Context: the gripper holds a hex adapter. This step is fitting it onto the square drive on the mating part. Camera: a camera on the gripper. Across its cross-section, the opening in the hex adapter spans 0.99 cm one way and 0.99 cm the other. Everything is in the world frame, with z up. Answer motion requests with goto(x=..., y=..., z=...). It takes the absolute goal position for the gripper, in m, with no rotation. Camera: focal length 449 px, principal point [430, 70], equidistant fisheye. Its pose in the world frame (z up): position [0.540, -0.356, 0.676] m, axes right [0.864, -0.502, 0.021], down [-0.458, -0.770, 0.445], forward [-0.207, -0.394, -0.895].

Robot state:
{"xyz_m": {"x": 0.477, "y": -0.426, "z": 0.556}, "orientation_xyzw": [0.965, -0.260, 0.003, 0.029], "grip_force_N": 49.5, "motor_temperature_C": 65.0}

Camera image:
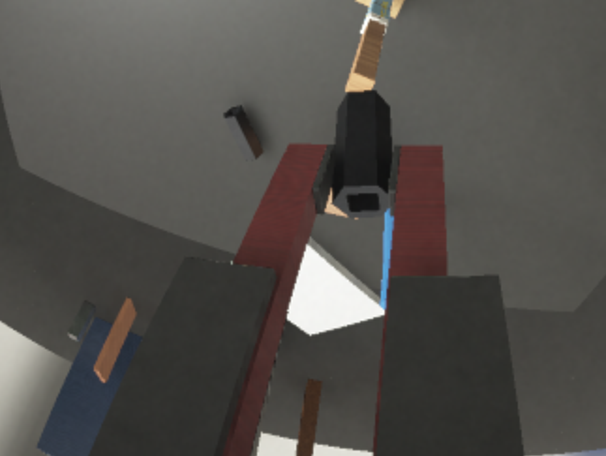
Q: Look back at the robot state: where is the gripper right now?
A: {"x": 0.477, "y": -0.426, "z": 0.556}

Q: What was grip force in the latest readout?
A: 49.5 N
